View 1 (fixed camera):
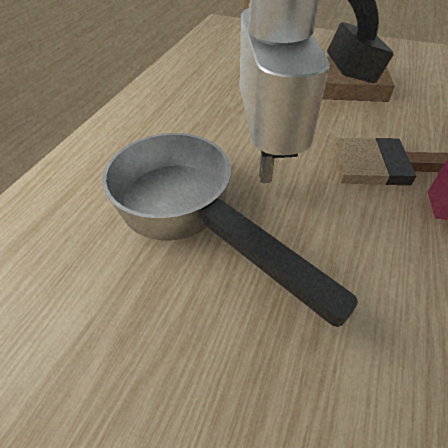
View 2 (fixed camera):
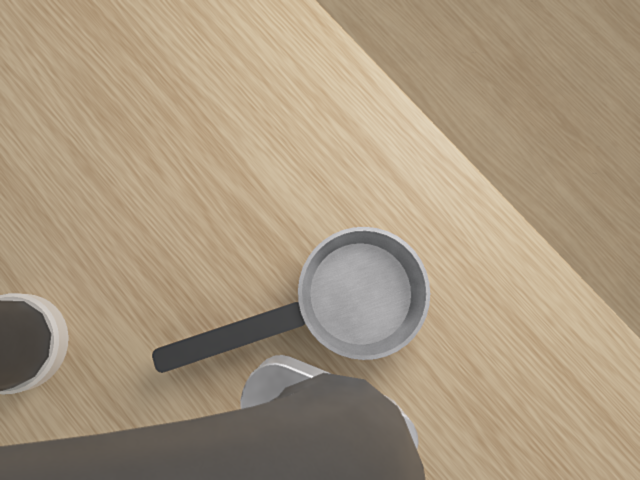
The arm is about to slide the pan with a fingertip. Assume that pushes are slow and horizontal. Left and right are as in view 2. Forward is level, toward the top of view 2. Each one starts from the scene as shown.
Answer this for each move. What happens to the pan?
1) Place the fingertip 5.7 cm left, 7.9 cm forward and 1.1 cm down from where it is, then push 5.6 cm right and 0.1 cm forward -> It slides along with almost no turn.
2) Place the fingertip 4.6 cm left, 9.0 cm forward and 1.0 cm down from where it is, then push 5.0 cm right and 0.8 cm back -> It slides along with almost no turn.
